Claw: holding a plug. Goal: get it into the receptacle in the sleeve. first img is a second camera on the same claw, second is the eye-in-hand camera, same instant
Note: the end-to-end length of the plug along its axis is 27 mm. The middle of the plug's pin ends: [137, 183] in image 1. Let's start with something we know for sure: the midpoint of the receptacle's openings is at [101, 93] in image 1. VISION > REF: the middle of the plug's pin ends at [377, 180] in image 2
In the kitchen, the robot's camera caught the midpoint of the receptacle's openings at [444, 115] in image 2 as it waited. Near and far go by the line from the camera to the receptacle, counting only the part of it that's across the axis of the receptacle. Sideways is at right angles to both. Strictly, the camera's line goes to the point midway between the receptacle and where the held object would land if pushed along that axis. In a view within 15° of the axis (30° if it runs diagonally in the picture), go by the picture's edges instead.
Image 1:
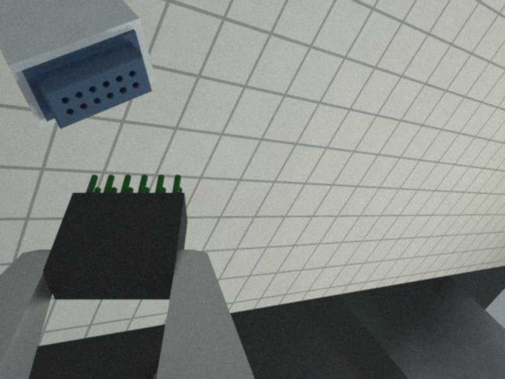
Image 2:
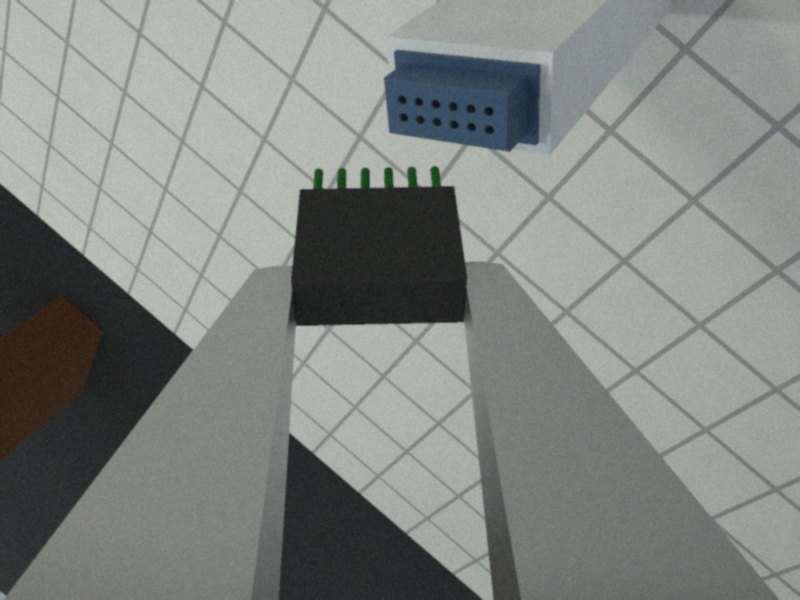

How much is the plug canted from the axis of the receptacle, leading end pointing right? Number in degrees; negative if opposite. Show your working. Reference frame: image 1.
Leading end at [137, 183]
20 mm back along its center line: [120, 254]
If it were straight, that would be at [177, 247]
The difference has a component of 51.7 px left
At about 5.49 px/mm, that's 51.7 / 5.49 = 9.4 mm
Its back end leans asin(9.4 / 20) = 28° that way, so its leading end points right
Answer: 28
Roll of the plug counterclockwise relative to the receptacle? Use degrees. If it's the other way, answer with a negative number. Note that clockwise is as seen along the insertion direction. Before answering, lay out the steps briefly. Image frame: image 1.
Across its leading end, its midline runs from [96, 183] to [178, 183]
Matched to the receptacle, that would run from [97, 186] to [177, 179]
So it's rolled about 7° clockwise
Answer: -7
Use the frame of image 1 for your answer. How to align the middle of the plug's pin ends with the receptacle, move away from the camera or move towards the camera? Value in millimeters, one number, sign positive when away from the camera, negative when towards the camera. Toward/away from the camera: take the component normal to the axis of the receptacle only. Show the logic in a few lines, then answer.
Image 1: leading end at [137, 183], receptacle at [101, 93]
Image 2: leading end at [377, 180], receptacle at [444, 115]
Let g be the gap along the axis, d the offset away from image 1's camera, and s the offset to the right in image 1
s ≈ -4.3 mm
In image 1 it looks 19.5 mm out along the axis: 0.58 g + 0.81 d + 0.02 s = 19.5
In image 2 it looks 14.1 mm out along the axis: 0.58 g - 0.44 d + 0.68 s = 14.1
Solving: g = 30.9 mm, d = 2.0 mm
Answer: -2.0
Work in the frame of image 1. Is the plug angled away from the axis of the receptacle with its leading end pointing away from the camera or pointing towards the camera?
Away
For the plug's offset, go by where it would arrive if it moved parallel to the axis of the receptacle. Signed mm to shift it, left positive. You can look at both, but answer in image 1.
-4.3 mm
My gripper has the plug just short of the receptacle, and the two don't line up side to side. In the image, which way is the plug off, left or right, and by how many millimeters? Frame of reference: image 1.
Left, 4.3 mm
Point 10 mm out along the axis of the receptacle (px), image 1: [116, 114]
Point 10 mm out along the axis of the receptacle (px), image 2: [419, 137]
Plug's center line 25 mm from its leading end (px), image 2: [379, 291]
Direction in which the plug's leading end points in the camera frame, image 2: [-0.02, -0.68, 0.73]
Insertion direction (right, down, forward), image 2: [0.49, -0.55, 0.68]
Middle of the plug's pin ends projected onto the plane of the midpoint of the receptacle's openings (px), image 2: [463, 102]
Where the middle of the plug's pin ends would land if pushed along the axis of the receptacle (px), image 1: [90, 108]
